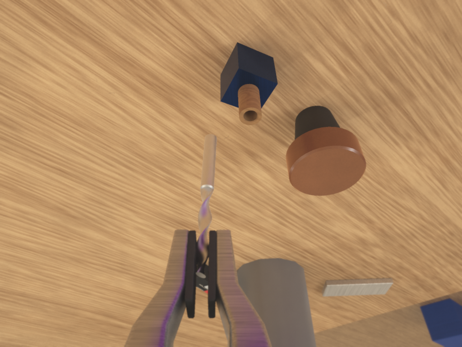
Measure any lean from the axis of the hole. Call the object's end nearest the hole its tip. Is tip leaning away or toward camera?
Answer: toward

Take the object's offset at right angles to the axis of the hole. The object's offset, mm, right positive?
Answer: -17.4 mm

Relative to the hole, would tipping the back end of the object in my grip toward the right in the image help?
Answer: Yes

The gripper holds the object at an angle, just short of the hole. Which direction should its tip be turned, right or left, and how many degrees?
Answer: Left, 2 degrees

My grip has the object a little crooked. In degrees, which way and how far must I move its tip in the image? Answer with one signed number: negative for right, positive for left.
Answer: 2°
